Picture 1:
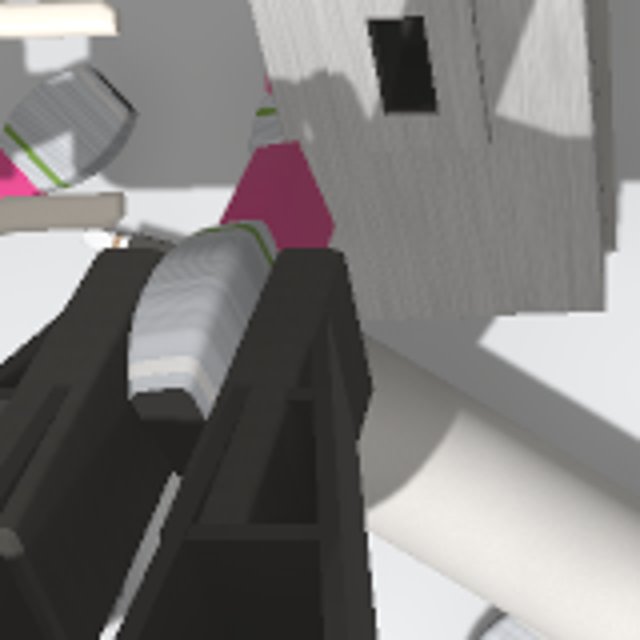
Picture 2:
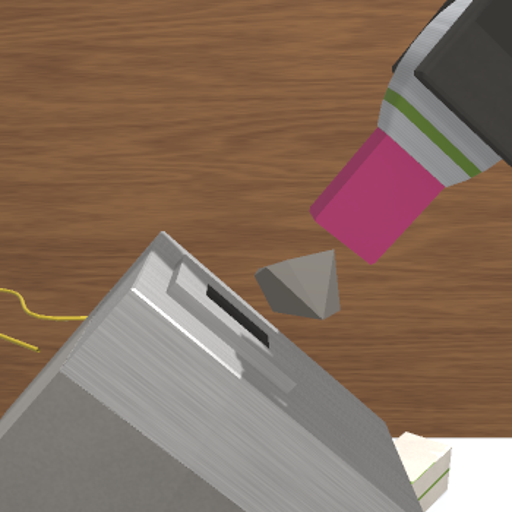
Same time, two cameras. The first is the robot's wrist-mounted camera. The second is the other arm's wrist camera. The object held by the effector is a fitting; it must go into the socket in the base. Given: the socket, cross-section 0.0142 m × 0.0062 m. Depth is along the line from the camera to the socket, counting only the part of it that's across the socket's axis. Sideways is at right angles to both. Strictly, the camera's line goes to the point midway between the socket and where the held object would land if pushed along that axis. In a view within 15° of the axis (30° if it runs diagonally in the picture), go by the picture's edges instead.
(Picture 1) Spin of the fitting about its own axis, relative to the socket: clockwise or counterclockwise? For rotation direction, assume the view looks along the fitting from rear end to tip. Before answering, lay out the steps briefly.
Across its tip, its midline runs from (279, 188) to (316, 182)
Matched to the socket, that would run from (278, 185) to (317, 185)
So it's rolled about 10° counterclockwise
Answer: counterclockwise
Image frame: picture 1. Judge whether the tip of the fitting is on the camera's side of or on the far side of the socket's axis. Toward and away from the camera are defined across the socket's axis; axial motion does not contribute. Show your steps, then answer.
Picture 1: tip at (297, 185), socket at (403, 67)
Picture 2: tip at (339, 238), socket at (238, 316)
Let g be the gap along the axis, d the offset away from picture 1's camera, and s the offset to the right in picture 1
s ≈ -9.0 mm
In picture 1 it looks 16.9 mm out along the axis: 0.57 g + 0.82 d + 0.04 s = 16.9
In picture 2 it looks 20.7 mm out along the axis: 0.97 g - 0.03 d + 0.24 s = 20.7
Solving: g = 23.7 mm, d = 4.6 mm
Answer: far side
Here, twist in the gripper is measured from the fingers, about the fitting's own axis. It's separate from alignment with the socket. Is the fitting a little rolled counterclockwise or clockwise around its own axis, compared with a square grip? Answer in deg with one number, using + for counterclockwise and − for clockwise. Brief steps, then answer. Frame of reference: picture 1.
Across its tip, its midline runs from (279, 188) to (316, 182)
Square in the fingers, that would run from (278, 185) to (317, 185)
So it's rolled about 10° counterclockwise
Answer: 10
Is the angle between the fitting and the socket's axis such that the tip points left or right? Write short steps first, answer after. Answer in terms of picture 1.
Tip at (297, 185)
30 mm back along its center line: (225, 352)
If it were straight, that would be at (245, 364)
The difference has a component of 22.3 px left
At about 10.14 px/mm, that's 22.3 / 10.14 = 2.2 mm
Its rear end leans asin(2.2 / 30) = 4° that way, so its tip points right
Answer: right
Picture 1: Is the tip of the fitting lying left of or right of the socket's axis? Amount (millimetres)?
9.0 mm left
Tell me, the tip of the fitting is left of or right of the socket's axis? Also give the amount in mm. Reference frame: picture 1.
9.0 mm left
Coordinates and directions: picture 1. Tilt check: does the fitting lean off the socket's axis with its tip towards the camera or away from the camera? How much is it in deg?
2 degrees away
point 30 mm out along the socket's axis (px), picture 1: (372, 208)
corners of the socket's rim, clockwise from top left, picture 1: (371, 22), (419, 21), (433, 109), (388, 110)
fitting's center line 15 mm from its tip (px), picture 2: (404, 164)
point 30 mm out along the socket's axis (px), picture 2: (353, 194)
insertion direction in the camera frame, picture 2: [-0.67, 0.69, 0.28]
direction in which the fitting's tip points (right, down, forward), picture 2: [-0.62, 0.70, 0.35]
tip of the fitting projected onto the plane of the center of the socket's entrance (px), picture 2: (243, 338)
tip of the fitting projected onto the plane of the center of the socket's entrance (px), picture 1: (329, 76)
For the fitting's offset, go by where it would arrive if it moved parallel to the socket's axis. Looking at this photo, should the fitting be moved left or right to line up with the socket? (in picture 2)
It should be moved left.
